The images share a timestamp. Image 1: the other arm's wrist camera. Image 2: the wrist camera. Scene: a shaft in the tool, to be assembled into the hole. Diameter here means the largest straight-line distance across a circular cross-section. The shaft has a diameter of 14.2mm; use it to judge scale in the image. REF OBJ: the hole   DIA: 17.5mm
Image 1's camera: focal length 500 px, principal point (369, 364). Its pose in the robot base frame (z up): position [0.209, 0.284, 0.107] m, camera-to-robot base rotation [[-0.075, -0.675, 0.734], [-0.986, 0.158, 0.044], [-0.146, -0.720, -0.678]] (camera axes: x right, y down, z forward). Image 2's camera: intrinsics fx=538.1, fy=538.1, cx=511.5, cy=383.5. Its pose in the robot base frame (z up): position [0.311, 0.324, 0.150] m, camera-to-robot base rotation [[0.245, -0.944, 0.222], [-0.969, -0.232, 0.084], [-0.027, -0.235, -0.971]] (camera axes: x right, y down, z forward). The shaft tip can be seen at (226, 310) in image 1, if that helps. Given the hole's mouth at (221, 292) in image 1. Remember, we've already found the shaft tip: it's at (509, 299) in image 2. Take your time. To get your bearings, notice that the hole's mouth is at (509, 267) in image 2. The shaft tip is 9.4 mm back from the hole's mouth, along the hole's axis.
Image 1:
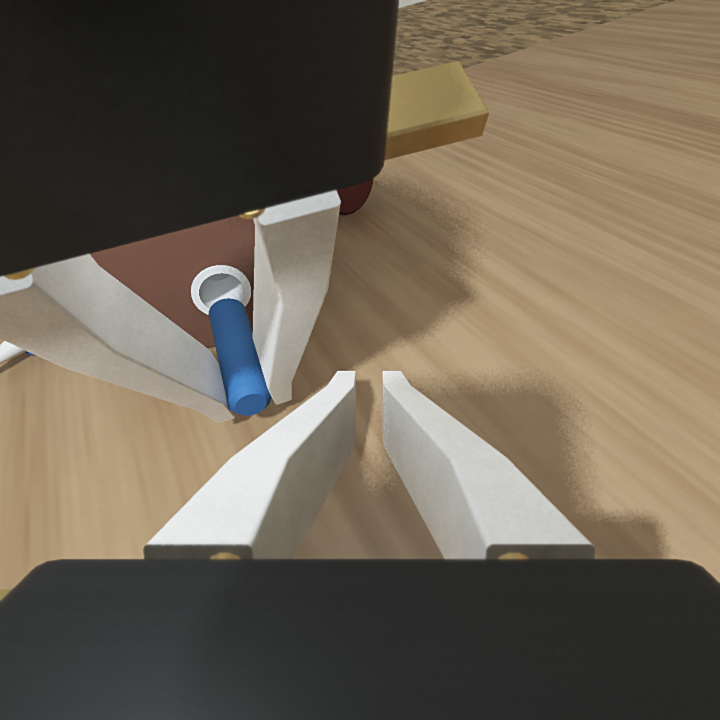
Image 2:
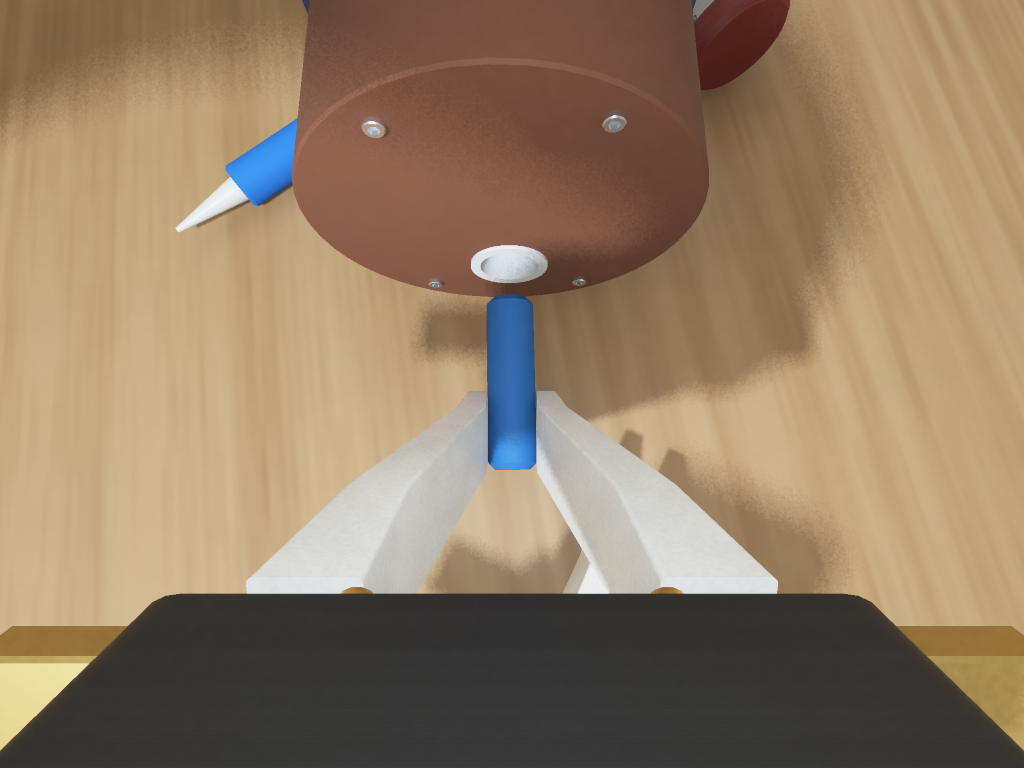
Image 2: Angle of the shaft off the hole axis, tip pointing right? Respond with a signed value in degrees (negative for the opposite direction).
-1
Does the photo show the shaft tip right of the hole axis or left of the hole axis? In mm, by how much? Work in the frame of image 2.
right, 0.1 mm
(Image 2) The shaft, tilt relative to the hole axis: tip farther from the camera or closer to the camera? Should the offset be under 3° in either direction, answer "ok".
closer
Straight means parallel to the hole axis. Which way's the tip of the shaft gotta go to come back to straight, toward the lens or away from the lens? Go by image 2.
Away
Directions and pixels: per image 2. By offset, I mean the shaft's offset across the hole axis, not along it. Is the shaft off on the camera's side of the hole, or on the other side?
the other side
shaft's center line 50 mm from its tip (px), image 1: (250, 402)
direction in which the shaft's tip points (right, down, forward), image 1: [-0.34, -0.67, 0.66]
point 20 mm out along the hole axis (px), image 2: (509, 329)
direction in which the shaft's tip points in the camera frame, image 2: [-0.02, -0.99, 0.15]
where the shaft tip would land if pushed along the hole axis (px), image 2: (509, 270)
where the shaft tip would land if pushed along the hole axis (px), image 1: (223, 297)
